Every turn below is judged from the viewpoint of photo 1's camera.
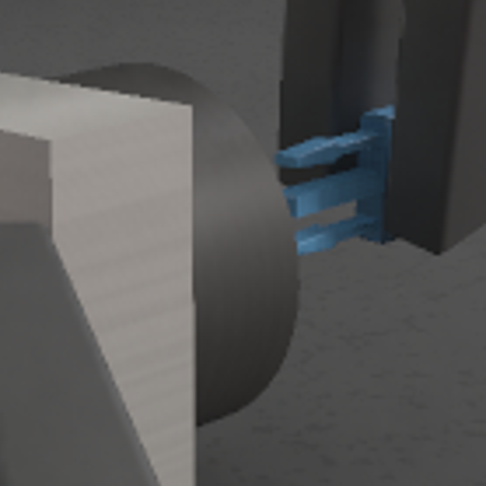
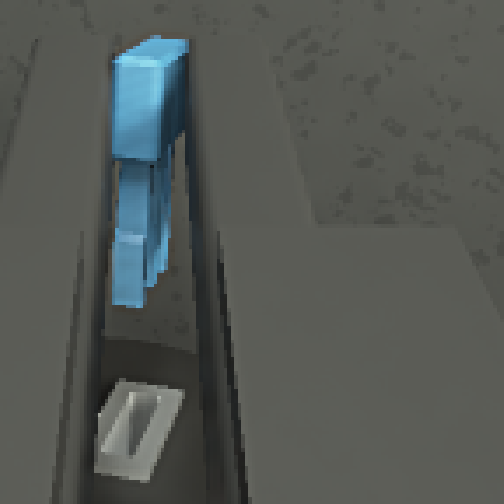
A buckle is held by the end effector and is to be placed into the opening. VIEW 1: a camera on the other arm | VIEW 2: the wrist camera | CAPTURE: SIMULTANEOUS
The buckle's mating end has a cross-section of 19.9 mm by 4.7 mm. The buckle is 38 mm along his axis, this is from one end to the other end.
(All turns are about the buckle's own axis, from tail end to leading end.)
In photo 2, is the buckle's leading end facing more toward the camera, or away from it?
Away
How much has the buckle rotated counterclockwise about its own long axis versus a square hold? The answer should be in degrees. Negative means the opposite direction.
13
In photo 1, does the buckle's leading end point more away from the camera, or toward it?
Toward
